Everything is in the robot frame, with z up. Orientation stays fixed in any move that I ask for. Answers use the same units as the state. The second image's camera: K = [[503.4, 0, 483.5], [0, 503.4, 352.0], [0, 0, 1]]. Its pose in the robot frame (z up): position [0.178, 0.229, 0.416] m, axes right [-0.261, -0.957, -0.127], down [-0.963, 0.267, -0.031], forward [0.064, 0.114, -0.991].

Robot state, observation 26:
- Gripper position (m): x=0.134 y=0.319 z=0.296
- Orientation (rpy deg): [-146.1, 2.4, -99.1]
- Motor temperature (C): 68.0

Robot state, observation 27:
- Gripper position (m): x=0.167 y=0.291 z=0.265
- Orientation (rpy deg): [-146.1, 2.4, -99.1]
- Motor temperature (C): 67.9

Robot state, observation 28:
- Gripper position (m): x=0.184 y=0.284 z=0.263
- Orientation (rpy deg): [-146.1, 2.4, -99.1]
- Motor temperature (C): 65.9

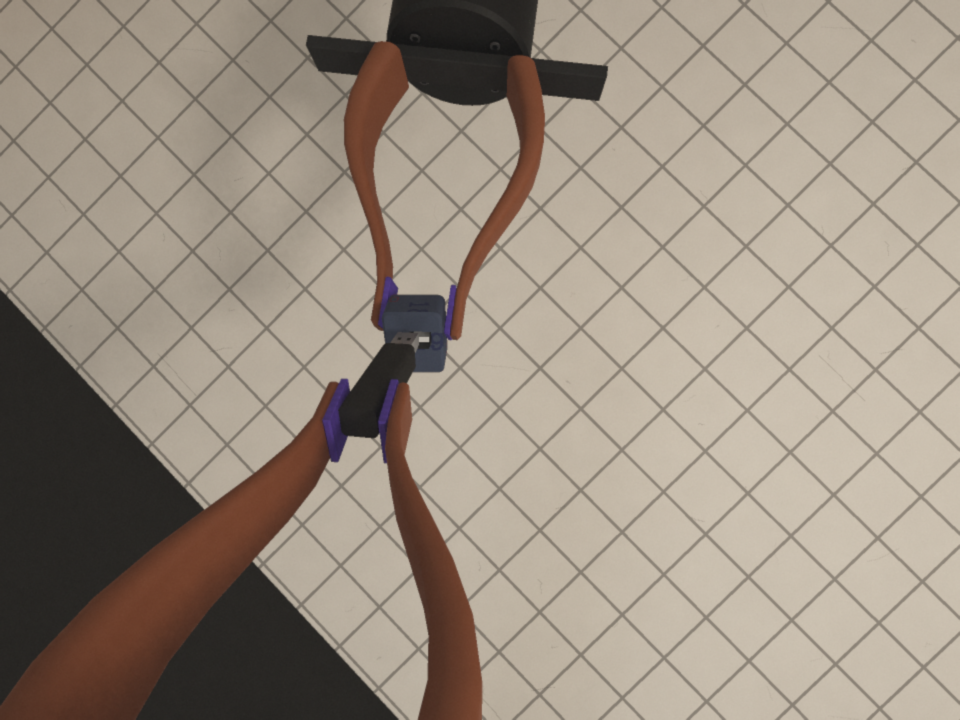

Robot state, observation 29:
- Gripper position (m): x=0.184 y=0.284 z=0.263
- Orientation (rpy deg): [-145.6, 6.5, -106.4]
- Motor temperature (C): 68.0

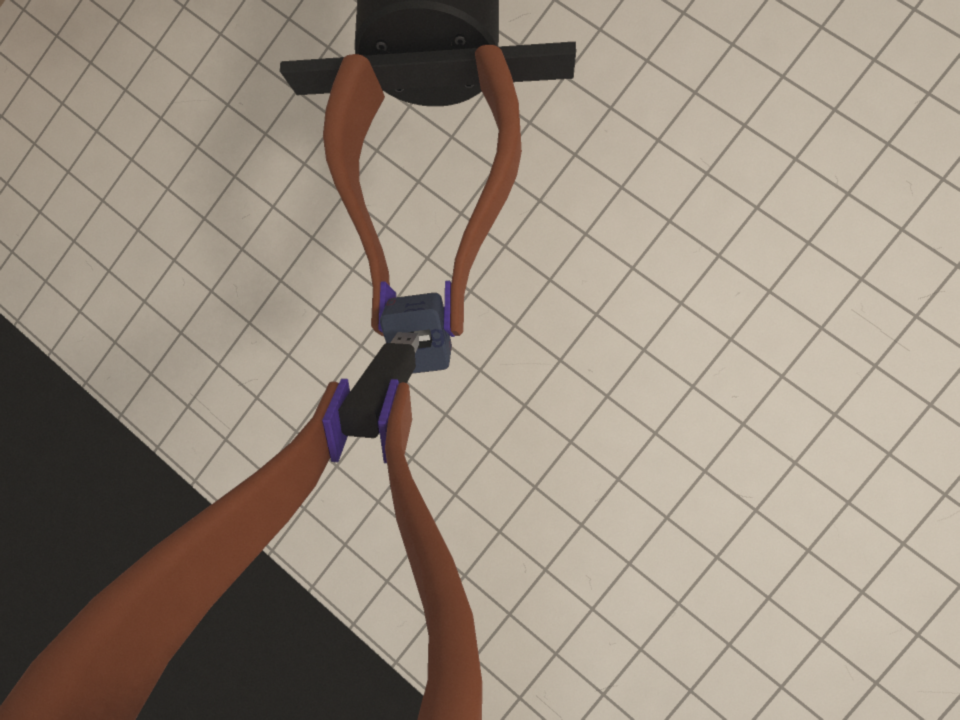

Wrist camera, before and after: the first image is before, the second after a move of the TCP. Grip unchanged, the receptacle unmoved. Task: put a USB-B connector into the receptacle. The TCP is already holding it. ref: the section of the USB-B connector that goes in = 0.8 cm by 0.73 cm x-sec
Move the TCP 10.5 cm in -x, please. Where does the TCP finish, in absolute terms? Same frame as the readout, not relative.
x=0.079 y=0.284 z=0.263
